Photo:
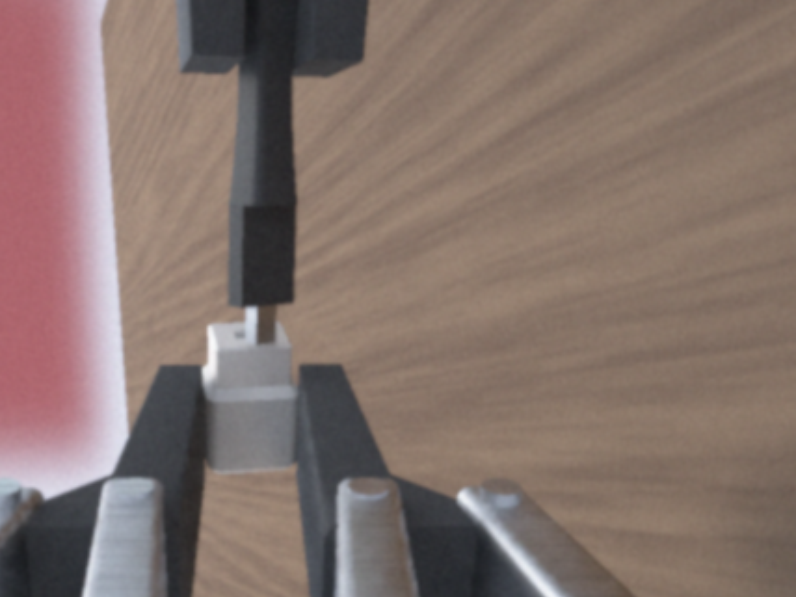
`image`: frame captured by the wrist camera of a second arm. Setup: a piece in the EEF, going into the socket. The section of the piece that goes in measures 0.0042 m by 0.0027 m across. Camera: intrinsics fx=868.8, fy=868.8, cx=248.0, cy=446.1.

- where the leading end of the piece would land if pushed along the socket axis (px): x=260, y=345
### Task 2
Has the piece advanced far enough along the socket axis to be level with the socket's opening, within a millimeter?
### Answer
yes
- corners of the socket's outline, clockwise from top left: x=234, y=331, x=262, y=330, x=265, y=337, x=236, y=338
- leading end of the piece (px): x=260, y=342
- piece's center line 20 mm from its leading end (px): x=263, y=216
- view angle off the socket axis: 68 deg
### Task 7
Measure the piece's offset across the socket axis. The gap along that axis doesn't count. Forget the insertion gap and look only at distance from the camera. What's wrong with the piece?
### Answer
Too close to the camera.
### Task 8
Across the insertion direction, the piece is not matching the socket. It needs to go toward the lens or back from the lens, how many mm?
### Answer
Back from the lens, 5 mm.
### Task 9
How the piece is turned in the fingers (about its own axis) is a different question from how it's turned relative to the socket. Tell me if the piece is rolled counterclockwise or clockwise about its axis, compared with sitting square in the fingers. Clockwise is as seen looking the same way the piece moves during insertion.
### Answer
counterclockwise
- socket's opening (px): x=249, y=334
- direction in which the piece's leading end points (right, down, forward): [-0.01, 0.96, 0.29]
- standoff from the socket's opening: 1 mm
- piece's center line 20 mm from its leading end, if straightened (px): x=263, y=220
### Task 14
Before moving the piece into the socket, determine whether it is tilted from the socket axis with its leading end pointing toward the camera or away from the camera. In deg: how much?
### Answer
13 deg toward
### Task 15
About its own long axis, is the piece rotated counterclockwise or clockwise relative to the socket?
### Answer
counterclockwise
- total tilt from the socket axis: 13 deg
